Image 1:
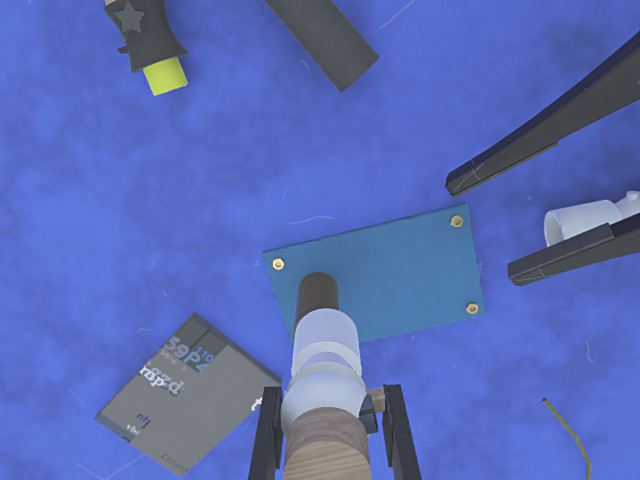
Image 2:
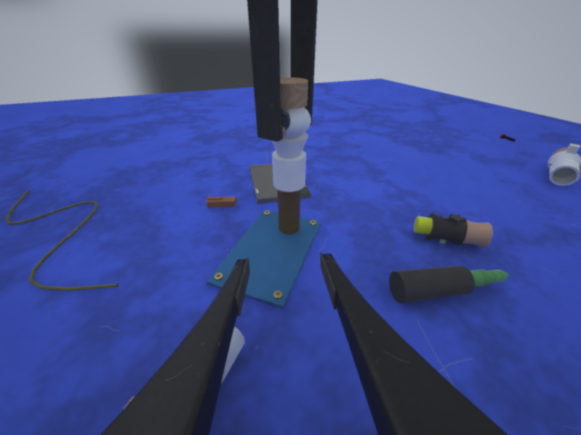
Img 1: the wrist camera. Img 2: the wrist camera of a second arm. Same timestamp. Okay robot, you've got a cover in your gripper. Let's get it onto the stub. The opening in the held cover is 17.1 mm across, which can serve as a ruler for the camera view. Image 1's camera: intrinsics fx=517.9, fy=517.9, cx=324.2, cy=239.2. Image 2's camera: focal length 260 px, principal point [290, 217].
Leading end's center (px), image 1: [326, 335]
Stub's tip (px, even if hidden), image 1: [316, 335]
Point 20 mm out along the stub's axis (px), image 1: [315, 368]
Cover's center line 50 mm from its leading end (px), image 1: [327, 439]
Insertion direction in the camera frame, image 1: [0.00, -0.34, 0.94]
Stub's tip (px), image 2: [289, 186]
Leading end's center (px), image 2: [289, 184]
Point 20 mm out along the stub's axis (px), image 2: [289, 159]
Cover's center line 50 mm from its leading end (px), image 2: [289, 104]
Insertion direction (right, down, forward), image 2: [0.00, 0.81, 0.59]
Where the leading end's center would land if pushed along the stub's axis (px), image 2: [289, 189]
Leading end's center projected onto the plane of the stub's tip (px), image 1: [326, 329]
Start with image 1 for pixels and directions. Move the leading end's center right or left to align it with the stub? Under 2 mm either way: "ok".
Left
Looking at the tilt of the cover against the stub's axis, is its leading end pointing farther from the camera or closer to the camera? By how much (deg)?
0°
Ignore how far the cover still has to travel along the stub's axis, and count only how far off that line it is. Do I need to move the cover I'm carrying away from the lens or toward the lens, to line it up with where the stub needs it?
I need to move it away from the lens.
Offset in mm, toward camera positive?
2.4 mm
